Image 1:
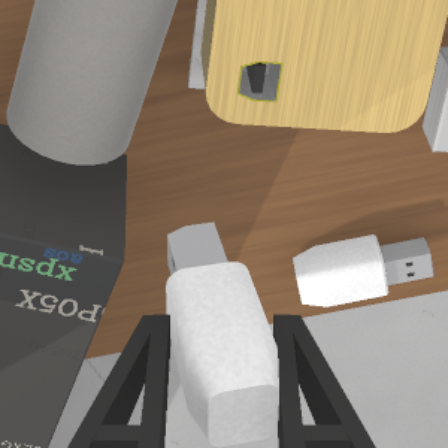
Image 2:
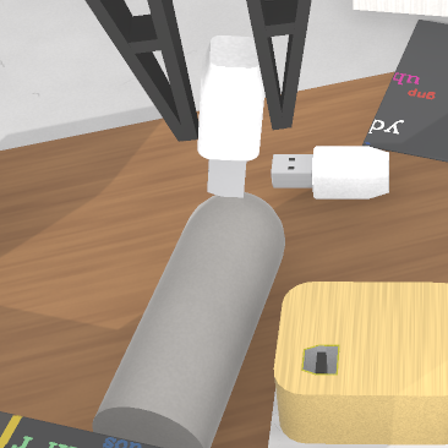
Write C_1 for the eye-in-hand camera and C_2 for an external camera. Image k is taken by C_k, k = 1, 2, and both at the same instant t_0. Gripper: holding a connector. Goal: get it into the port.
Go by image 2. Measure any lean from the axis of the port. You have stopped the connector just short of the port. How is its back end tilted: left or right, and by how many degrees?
Right, 8°
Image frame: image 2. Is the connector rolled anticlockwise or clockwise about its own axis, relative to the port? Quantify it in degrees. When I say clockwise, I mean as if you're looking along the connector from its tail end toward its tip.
6° anticlockwise
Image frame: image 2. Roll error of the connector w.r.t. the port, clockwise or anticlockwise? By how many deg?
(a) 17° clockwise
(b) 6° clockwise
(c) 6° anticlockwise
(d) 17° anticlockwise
c
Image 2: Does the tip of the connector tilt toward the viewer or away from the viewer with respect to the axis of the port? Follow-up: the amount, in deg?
3° away
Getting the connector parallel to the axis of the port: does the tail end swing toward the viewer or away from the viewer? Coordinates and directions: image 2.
away
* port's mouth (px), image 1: (259, 81)
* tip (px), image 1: (190, 244)
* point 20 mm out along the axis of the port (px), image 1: (271, 131)
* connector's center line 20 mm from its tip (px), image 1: (219, 336)
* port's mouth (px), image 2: (320, 359)
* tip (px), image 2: (225, 184)
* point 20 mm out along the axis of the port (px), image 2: (316, 300)
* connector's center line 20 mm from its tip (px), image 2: (230, 109)
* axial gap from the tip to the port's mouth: 55 mm
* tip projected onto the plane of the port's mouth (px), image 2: (248, 361)
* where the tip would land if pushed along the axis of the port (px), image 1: (177, 79)
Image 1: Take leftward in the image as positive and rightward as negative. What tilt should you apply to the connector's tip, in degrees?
-8°
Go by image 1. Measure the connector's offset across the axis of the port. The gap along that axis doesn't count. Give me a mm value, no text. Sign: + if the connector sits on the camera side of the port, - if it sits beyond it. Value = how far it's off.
3
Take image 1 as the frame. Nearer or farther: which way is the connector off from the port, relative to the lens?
Nearer
